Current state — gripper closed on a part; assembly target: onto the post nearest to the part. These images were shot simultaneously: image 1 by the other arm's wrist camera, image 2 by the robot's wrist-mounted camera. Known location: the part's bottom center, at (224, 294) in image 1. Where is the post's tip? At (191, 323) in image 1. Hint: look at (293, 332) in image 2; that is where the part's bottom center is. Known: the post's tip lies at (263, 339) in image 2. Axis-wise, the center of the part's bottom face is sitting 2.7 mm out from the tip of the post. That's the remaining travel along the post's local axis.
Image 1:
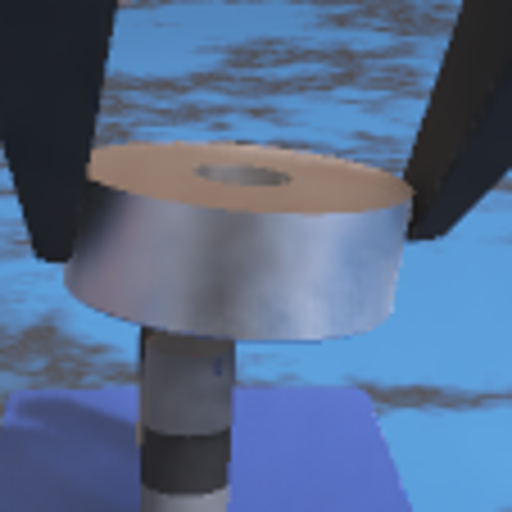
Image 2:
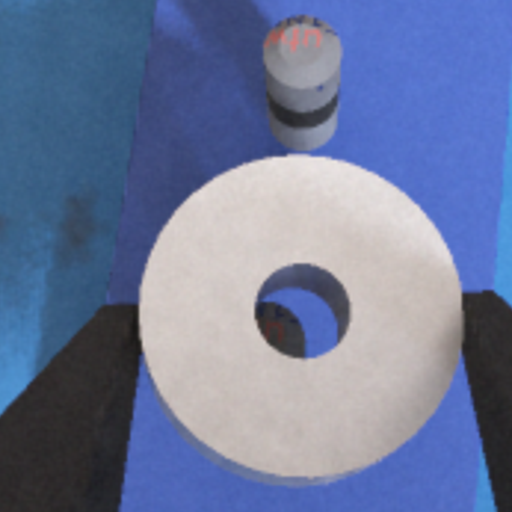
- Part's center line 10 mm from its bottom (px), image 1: (239, 194)
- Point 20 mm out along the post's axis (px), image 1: (199, 119)
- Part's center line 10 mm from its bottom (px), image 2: (301, 314)
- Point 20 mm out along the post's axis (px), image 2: (256, 302)
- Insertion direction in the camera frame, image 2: [0.03, 0.30, 0.95]
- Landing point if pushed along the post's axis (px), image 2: (293, 336)
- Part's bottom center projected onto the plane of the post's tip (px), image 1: (223, 320)

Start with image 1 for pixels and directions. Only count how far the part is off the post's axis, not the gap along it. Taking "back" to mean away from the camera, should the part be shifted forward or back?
forward

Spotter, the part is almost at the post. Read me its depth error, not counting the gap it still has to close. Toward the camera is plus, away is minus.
-0.9 mm

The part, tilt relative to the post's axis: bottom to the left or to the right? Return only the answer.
Left
